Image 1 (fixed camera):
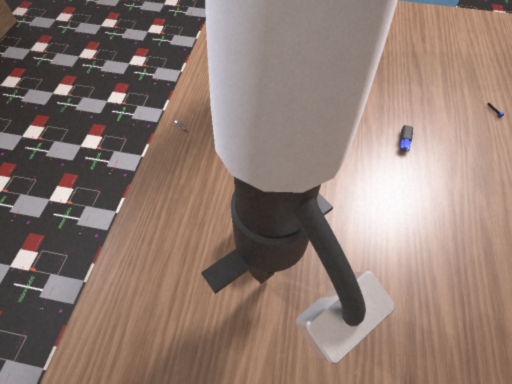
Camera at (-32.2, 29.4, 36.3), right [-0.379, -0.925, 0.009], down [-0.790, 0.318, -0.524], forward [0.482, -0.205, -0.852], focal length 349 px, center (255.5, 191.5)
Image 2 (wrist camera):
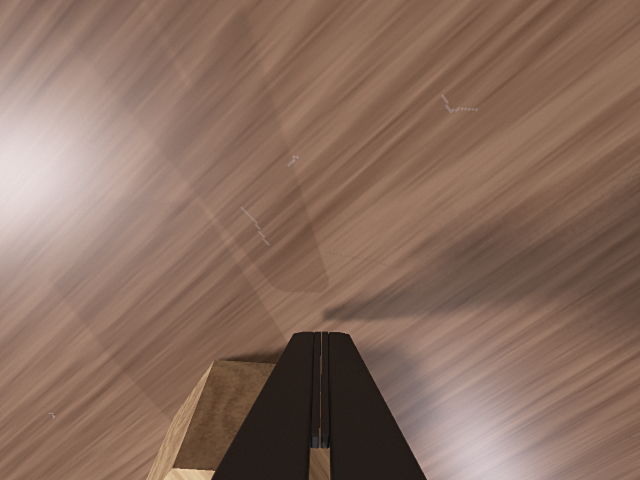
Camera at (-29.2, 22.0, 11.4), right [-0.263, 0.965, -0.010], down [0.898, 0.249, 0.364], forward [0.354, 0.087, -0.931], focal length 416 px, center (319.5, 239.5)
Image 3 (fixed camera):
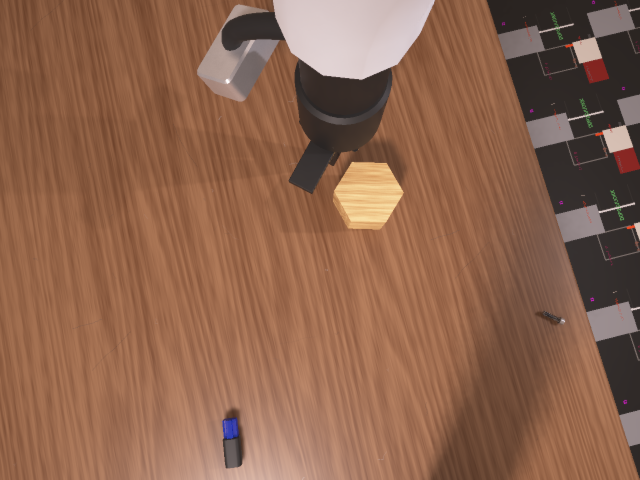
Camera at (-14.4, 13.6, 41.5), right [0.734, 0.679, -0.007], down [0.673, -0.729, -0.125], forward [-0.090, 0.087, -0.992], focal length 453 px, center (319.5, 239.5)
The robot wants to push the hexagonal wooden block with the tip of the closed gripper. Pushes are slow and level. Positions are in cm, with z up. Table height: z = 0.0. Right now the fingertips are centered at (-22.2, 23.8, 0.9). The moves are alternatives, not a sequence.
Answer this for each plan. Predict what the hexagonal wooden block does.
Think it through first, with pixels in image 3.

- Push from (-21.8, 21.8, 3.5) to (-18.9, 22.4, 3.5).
Center of mass: (366, 197)
Path: (324, 168) to (354, 185)
Looking along the push, its line passes 0.1 cm right of the center of mass.
That leaves almost no lever to turn it.
Answer: It slides along with almost no turn.

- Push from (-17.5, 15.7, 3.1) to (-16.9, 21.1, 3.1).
Center of mass: (366, 197)
Path: (313, 253) to (360, 213)
Looking along the push, its line passes 0.8 cm right of the center of mass.
Pushing on the right turns it counterclockwise.
Answer: It slides, and turns counterclockwise by about 10° (seen from above).

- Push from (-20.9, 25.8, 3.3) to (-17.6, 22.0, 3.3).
Center of mass: (366, 197)
Path: (363, 143) to (362, 200)
Looking along the push, its line passes 0.5 cm right of the center of mass.
Pushing on the right turns it counterclockwise.
Answer: It slides, and turns counterclockwise by about 35° (seen from above).

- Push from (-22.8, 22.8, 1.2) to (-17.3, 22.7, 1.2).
Center of mass: (366, 197)
Path: (323, 160) to (367, 201)
The line of the push goes through the center of mass.
That leaves almost no lever to turn it.
Answer: It slides along with almost no turn.
